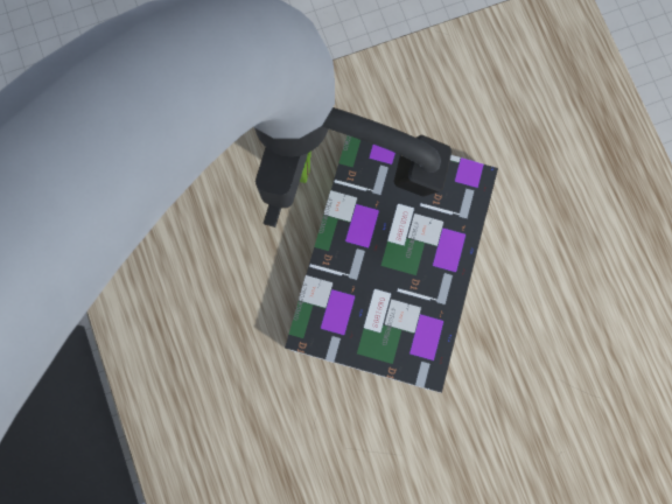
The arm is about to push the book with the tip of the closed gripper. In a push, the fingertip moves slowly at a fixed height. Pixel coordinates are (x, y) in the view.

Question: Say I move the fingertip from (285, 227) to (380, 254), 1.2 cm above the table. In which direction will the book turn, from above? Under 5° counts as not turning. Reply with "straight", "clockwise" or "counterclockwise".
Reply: straight
